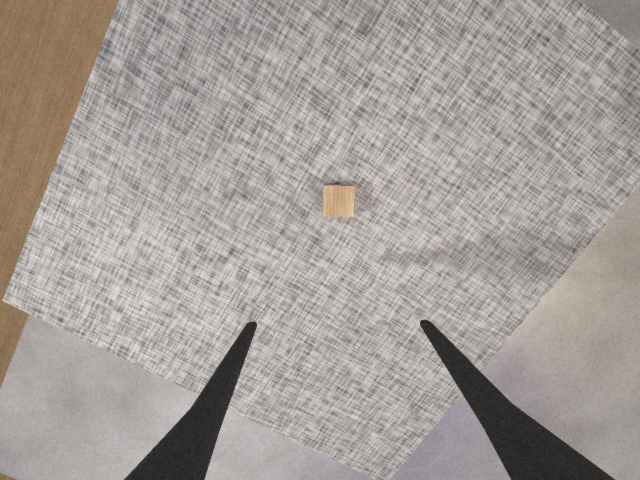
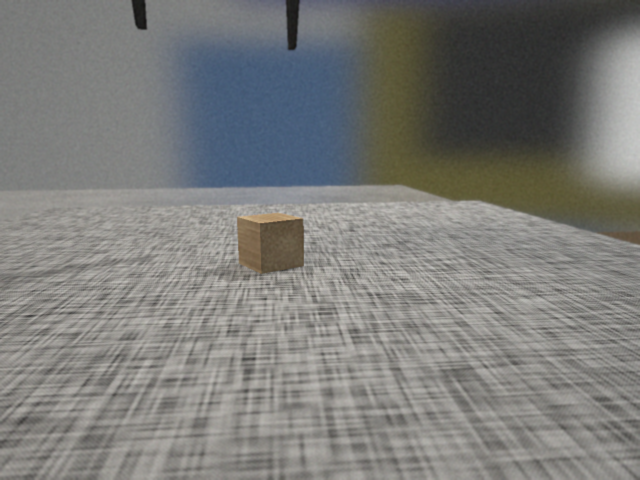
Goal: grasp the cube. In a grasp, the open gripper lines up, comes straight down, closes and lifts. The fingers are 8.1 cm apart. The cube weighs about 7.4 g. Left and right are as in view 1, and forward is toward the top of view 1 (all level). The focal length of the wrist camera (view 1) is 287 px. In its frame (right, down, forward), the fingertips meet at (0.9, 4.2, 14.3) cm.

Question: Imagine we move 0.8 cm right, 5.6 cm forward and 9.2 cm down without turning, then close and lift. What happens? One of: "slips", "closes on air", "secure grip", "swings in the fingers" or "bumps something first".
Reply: secure grip

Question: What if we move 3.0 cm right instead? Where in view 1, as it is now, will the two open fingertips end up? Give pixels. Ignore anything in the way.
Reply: (318, 324) and (480, 322)

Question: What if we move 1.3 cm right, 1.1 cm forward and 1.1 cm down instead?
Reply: (284, 294) and (438, 292)

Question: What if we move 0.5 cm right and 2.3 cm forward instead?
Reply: (264, 280) and (433, 278)

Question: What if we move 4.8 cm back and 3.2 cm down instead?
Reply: (270, 366) and (396, 364)
